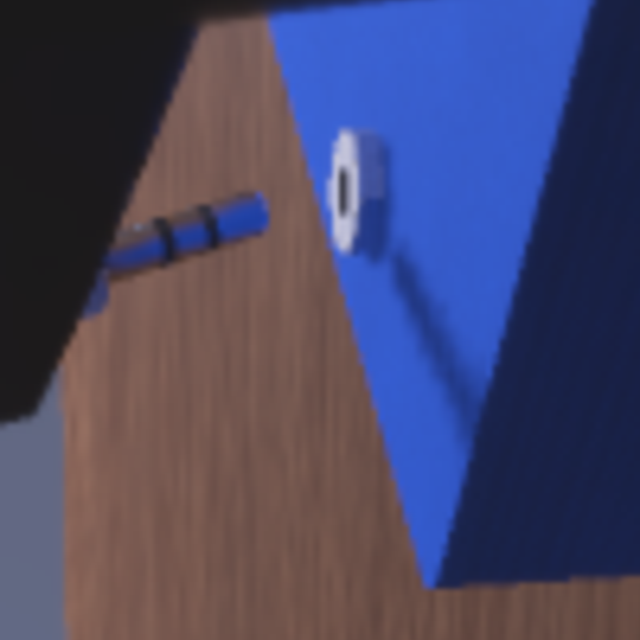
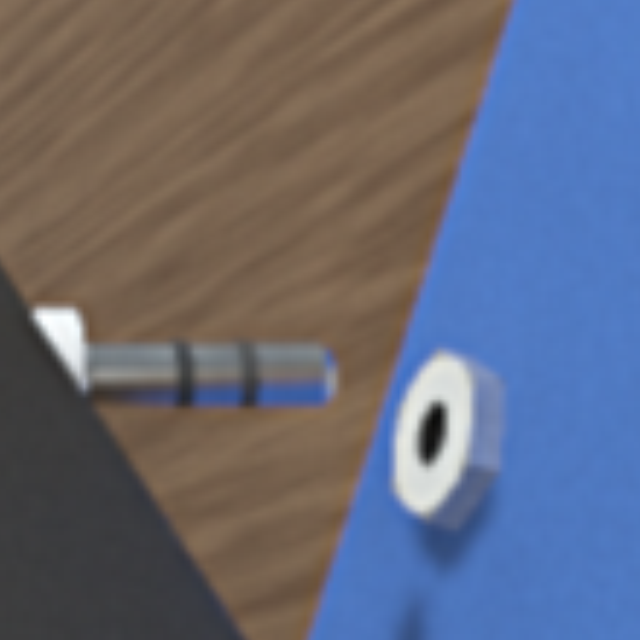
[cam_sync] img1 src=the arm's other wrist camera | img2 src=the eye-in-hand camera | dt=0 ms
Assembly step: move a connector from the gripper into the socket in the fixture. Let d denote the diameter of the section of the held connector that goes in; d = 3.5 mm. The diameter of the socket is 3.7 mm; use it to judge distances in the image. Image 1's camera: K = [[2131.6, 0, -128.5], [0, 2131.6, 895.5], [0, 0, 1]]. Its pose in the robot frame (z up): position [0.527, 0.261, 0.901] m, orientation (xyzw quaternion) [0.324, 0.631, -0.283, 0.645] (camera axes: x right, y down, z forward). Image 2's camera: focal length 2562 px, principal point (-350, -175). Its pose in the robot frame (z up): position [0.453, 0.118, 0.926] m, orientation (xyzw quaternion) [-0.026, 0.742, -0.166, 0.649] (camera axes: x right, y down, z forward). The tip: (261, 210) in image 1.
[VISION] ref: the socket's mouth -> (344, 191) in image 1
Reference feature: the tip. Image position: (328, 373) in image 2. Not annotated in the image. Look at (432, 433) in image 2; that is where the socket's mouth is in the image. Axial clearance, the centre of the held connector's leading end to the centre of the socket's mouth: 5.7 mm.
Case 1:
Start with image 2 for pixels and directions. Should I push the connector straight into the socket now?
Not yet. Tilt the connector's back end 15.7° toward the top of the picture and 7.3° toward the viewer, pivoting on its tip. Shift the connector 1.6 mm toward the bottom of the picture and 1.9 mm toward the viewer. Then push it straight in.
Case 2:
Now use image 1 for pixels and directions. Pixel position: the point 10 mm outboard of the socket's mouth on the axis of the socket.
(209, 199)
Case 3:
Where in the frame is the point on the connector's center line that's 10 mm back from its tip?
(138, 250)
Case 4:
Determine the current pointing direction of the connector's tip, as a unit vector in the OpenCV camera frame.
[0.94, -0.33, 0.12]
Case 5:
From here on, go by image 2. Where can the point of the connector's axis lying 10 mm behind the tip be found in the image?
(146, 374)
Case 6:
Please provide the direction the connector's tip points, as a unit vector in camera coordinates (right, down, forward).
[1.00, 0.00, 0.01]
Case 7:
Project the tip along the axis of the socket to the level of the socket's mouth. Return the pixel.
(424, 400)
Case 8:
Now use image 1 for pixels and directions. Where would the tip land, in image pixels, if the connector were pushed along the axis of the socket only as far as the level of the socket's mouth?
(337, 206)
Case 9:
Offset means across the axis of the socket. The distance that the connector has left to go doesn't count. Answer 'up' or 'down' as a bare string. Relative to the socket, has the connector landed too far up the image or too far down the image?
down
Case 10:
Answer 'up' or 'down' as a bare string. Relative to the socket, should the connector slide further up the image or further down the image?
up
